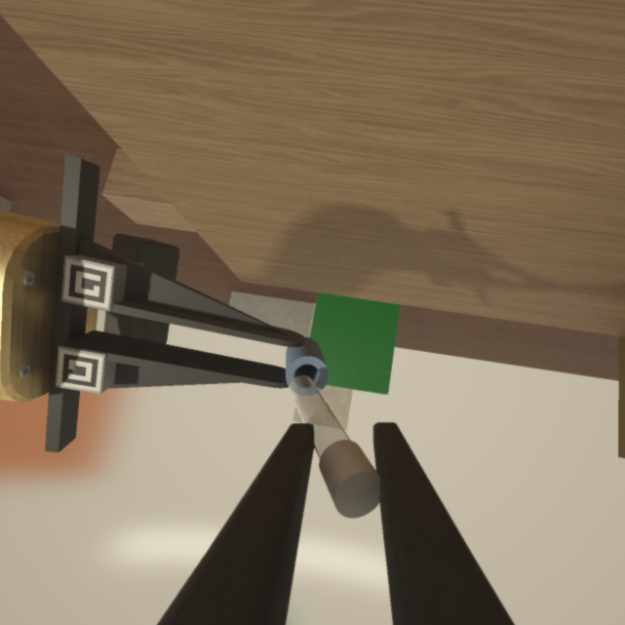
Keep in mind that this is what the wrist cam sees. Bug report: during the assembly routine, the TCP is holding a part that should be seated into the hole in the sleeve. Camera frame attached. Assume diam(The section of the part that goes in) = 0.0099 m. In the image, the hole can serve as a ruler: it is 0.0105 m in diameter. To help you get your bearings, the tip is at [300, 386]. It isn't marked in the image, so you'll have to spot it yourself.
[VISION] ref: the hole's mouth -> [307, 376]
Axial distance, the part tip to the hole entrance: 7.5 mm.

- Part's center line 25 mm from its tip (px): [316, 414]
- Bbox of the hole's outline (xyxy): [294, 364, 319, 388]
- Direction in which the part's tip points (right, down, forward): [-0.33, -0.25, 0.91]
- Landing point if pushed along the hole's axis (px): [300, 379]
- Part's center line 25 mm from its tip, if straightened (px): [304, 416]
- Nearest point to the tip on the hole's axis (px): [308, 383]
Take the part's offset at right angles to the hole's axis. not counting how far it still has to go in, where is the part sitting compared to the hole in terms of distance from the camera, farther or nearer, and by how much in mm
farther, 0.7 mm
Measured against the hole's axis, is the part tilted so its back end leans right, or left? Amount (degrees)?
9 deg right
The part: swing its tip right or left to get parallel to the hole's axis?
Right
